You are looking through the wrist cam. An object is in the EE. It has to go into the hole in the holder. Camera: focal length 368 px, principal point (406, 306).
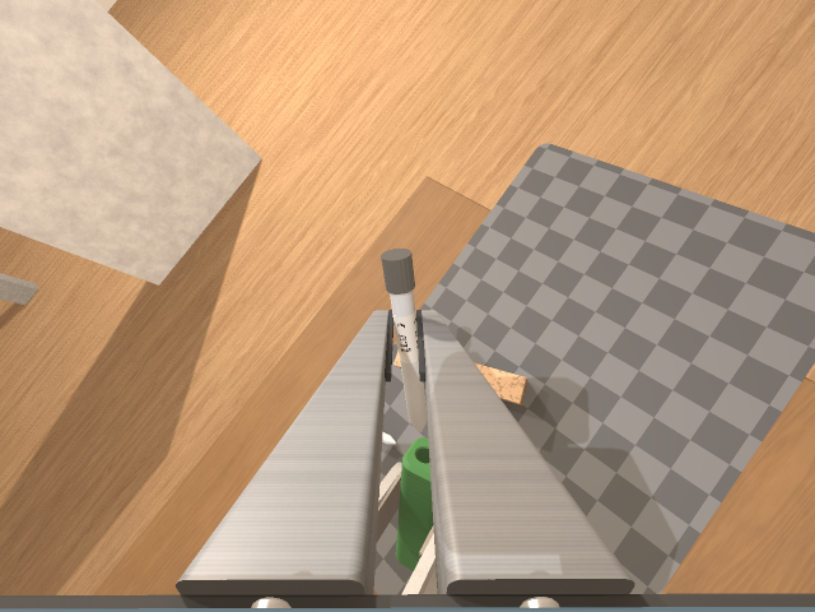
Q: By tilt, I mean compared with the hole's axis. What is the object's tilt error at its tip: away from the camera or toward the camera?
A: The tip is off by 4.6° away from the camera.
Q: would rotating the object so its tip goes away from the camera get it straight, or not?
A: no
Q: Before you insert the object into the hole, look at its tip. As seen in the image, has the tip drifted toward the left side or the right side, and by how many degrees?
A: The right side, 9.0 degrees
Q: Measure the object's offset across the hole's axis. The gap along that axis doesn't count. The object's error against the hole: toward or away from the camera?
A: Toward
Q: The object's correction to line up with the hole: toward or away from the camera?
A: Away
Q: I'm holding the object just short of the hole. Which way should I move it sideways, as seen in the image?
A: Right.
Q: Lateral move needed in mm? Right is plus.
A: 3.7 mm
